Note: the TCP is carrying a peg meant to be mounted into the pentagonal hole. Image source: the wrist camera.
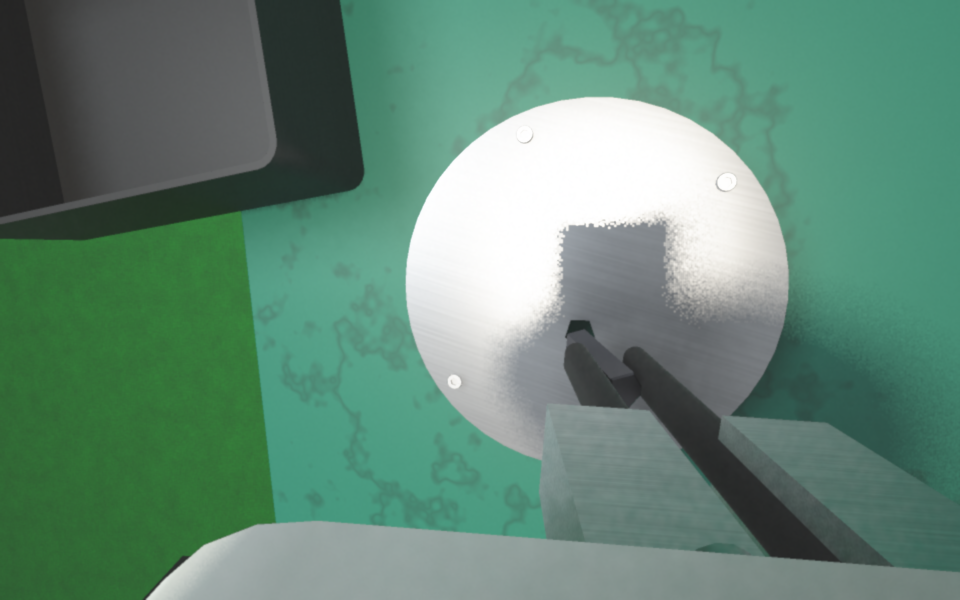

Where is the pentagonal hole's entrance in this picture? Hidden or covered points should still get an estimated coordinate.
(579, 332)
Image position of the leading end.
(578, 342)
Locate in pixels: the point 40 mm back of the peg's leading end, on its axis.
(625, 390)
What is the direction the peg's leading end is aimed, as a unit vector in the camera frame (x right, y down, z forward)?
[-0.06, -0.20, 0.98]
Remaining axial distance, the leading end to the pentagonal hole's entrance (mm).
Can't tell exactly from nearly end-on: roughly 7 to 25 mm. A side view would settle it.
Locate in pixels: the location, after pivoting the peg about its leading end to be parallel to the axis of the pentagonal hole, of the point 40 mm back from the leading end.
(571, 375)
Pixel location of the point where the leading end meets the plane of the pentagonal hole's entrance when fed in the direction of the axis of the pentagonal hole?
(579, 333)
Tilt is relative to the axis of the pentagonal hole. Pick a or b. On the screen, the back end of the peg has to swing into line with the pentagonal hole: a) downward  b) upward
b
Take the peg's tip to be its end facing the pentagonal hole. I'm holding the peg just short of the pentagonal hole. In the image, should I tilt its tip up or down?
Down
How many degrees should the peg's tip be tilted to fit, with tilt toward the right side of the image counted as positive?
18°
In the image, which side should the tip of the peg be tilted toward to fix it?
Right
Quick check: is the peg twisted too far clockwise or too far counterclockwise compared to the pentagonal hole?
counterclockwise
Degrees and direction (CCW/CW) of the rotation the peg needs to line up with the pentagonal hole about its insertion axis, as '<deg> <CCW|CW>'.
12 CW
